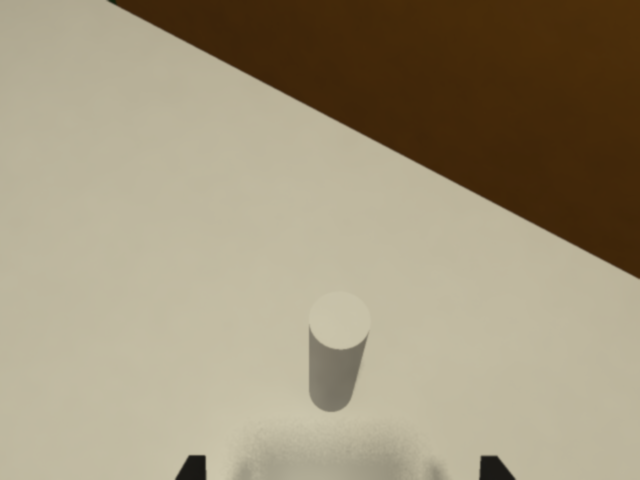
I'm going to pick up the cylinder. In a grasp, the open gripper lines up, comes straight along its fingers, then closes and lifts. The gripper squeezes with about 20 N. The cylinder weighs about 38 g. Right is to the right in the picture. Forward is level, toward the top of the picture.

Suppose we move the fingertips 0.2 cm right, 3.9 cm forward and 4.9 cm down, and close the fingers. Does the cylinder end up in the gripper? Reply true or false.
false

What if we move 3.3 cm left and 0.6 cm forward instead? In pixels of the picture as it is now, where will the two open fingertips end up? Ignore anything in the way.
(98, 447) and (368, 447)

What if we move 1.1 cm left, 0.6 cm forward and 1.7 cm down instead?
(185, 458) and (430, 458)
